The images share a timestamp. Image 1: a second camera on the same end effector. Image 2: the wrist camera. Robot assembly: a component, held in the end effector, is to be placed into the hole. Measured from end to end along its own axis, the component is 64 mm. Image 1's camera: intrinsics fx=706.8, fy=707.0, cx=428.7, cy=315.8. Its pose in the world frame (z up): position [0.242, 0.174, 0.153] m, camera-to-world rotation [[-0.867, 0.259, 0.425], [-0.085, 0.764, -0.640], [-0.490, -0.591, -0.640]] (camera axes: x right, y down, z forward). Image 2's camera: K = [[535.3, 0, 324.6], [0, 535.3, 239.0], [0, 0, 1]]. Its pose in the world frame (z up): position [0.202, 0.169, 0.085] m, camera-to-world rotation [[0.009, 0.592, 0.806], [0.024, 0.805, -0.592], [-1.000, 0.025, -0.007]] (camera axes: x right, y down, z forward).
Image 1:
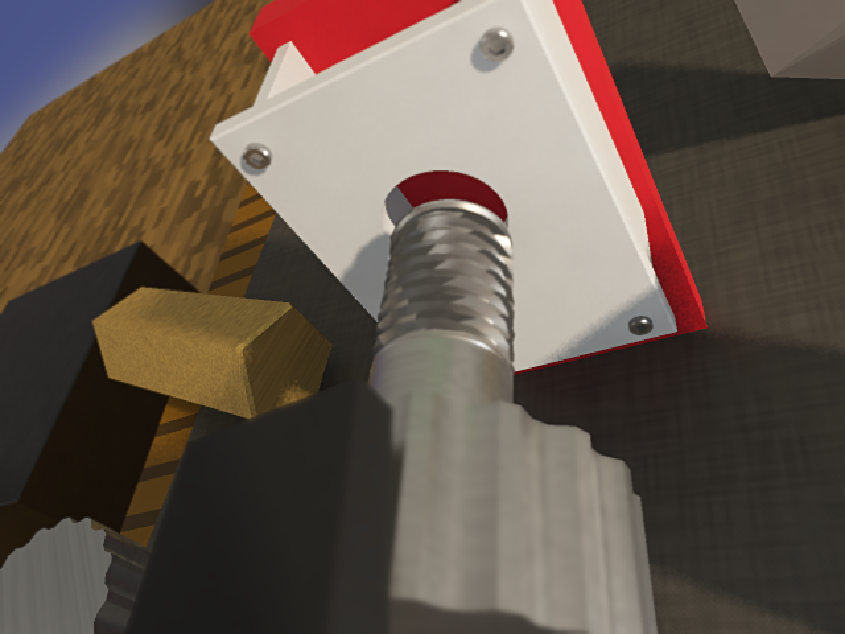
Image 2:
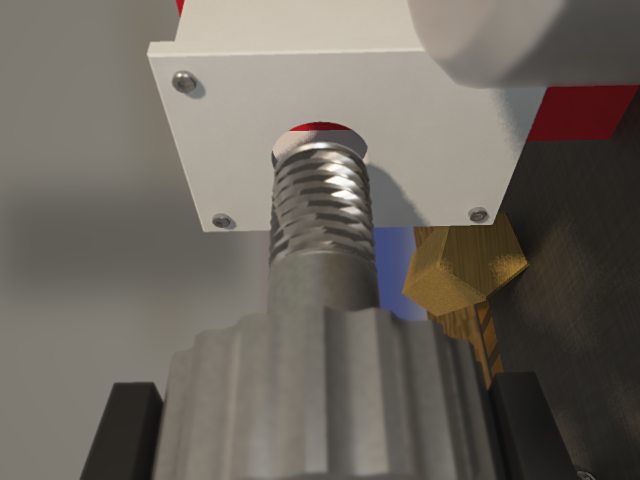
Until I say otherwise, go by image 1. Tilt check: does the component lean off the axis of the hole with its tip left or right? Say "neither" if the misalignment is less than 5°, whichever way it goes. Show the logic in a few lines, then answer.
Tip at [452, 243]
50 mm back along its center line: [428, 545]
If it were straight, that would be at [424, 546]
The difference has a component of 3.8 px right
At about 8.7 px/mm, that's 3.8 / 8.7 = 0.4 mm
Its tail end leans asin(0.4 / 50) = 0° that way
=> neither

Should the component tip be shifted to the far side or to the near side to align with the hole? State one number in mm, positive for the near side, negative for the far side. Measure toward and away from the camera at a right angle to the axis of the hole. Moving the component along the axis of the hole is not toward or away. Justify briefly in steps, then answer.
Image 1: tip at [452, 243], hole at [444, 221]
Image 2: tip at [320, 174], hole at [320, 159]
Let g be the gap along the axis, d the offset away from image 1's camera, and s the offset to the right in image 1
s ≈ 1.6 mm
In image 1 it looks 3.4 mm out along the axis: 0.68 g + 0.74 d - 0.01 s = 3.4
In image 2 it looks 0.0 mm across the axis (right is positive): 0.84 d + 0.54 s = 0.0
Solving: g = 6.1 mm, d = -1.0 mm
=> -1.0

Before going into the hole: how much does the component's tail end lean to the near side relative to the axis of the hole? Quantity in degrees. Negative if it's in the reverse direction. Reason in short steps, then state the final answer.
Tip at [452, 243]
50 mm back along its center line: [428, 545]
If it were straight, that would be at [424, 546]
The difference has a component of 1.7 px to the near side
At about 3.4 px/mm, that's 1.7 / 3.4 = 0.5 mm
Its tail end leans asin(0.5 / 50) = 1° that way, so its tip points to the far side
=> 1

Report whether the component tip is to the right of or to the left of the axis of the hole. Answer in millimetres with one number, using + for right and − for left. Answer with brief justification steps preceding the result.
Tip at [452, 243], hole at [444, 221]
Gap along the axis ≈ 6.2 mm
Pushed straight in, it lands at [454, 217]
Its miss has a component of 9.5 px right
Scale that way ≈ 6.0 px/mm
Offset = 9.5 / 6.0 = 1.6 mm
=> 1.6
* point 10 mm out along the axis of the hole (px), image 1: [440, 264]
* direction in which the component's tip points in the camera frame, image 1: [0.08, -0.76, 0.65]
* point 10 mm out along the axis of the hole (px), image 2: [321, 194]
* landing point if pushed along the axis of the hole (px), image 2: [320, 153]

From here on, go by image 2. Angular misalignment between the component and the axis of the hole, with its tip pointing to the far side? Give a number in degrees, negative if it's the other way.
1
